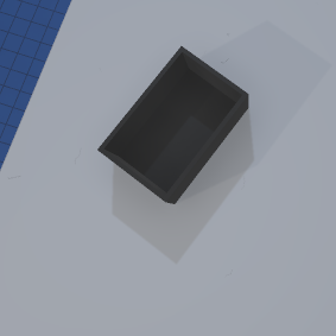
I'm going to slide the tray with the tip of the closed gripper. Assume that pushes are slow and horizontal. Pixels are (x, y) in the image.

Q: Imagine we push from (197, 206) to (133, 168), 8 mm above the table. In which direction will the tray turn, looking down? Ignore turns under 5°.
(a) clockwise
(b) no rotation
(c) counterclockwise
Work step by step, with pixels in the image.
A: In the image, it goes mostly left.
The center of mass is at (179, 128).
The push's line passes below the center of mass.
Pushing left, below the center of mass, turns it clockwise.
Answer: a
